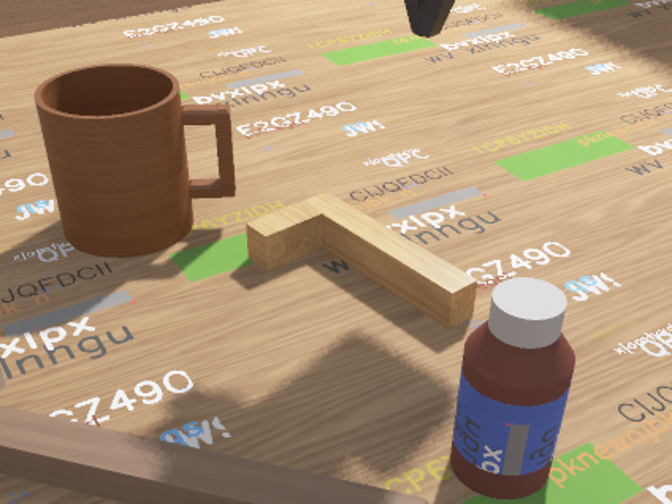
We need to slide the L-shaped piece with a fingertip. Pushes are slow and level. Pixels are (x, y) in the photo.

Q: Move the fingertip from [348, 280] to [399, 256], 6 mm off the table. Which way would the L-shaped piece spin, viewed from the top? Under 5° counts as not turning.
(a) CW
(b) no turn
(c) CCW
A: c
